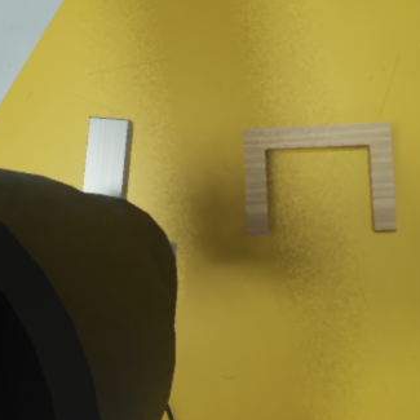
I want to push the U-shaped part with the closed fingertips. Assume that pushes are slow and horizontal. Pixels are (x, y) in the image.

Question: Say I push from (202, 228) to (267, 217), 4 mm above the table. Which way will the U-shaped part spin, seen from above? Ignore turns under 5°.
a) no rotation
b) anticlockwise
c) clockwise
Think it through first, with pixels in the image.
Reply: In the image, it goes mostly right.
The center of mass is at (317, 165).
The push's line passes below the center of mass.
Pushing right, below the center of mass, turns it counterclockwise.
Answer: b
